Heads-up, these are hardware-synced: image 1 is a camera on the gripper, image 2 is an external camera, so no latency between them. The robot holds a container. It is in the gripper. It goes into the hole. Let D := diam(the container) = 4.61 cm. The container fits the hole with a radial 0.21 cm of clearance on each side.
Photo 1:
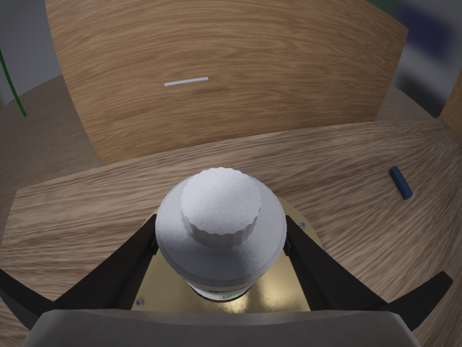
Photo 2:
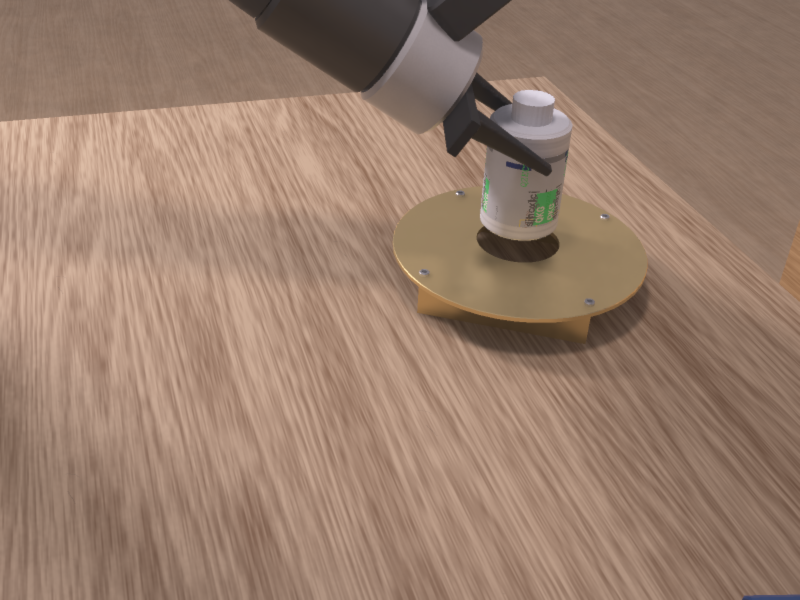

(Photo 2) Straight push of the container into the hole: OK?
Yes. It's lined up and straight, so guide it straight in.
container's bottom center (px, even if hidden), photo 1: (220, 265)
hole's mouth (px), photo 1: (220, 267)
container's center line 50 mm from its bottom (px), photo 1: (220, 236)
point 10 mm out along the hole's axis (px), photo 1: (220, 264)
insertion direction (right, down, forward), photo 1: [-0.02, 0.66, 0.75]
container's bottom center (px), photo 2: (518, 222)
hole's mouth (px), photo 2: (517, 240)
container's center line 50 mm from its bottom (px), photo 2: (527, 145)
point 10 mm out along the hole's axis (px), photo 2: (519, 225)
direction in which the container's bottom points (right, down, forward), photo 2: [-0.04, 0.82, 0.57]
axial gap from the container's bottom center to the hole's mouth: 1.3 cm
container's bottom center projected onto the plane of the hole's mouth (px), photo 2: (515, 240)
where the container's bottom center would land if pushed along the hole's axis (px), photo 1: (220, 269)
